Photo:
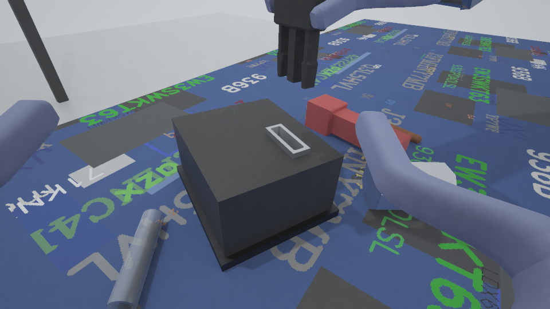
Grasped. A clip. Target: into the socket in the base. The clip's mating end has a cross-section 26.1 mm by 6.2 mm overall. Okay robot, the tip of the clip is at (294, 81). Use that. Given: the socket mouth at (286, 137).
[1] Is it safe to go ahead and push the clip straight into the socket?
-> No. Tilt the clip's upper end 2.5 deg nearer to the camera, pivoting on its tip. Shift the clip 2.1 mm to the left and 3.9 mm further from the camera. Then slide it straight in.
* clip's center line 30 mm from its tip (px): (299, 12)
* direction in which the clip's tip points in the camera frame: [-0.02, 0.84, 0.55]
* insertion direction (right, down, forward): [-0.03, 0.81, 0.59]

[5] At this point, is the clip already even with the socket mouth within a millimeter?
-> no
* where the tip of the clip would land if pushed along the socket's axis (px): (289, 141)
